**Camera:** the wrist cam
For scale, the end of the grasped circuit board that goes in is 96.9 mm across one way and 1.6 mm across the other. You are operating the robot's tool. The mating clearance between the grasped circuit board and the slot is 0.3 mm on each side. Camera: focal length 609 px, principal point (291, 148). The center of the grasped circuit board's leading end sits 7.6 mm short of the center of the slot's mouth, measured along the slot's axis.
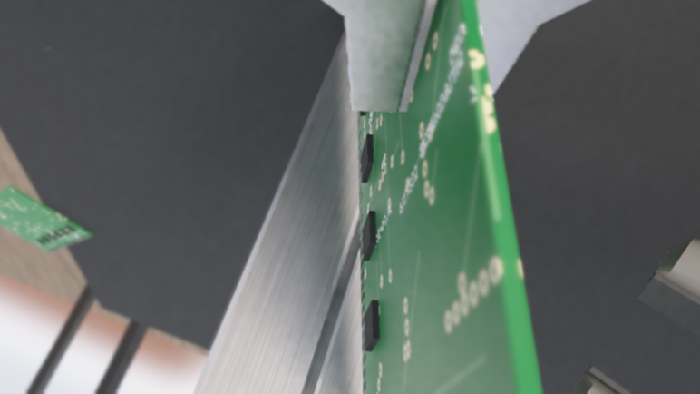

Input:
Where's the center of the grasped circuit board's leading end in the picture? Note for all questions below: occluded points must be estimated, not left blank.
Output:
(362, 189)
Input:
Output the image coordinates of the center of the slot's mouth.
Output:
(369, 200)
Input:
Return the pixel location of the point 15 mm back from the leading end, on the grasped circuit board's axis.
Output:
(375, 147)
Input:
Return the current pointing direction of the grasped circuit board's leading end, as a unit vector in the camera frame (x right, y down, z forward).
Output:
[-0.04, 0.53, 0.85]
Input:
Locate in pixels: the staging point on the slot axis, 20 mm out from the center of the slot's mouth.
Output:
(381, 145)
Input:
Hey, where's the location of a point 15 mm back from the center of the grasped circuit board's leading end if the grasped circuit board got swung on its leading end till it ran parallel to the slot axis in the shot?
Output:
(372, 145)
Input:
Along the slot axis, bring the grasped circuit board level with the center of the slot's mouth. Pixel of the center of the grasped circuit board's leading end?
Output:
(359, 208)
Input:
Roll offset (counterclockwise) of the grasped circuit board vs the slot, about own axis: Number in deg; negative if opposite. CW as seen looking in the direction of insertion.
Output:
17
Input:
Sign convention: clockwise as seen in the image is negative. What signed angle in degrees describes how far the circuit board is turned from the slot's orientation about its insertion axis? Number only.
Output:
17
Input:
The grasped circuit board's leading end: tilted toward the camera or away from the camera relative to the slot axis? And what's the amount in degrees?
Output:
Away, 1°
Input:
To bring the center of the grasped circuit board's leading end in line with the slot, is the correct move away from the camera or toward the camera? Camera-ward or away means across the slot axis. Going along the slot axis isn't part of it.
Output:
Away
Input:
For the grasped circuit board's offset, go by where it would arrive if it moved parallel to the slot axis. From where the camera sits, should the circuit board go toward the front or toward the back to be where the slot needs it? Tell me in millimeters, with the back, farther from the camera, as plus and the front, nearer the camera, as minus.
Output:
+2 mm
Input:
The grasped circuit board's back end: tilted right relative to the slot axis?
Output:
Yes
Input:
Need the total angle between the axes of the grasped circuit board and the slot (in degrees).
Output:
3°
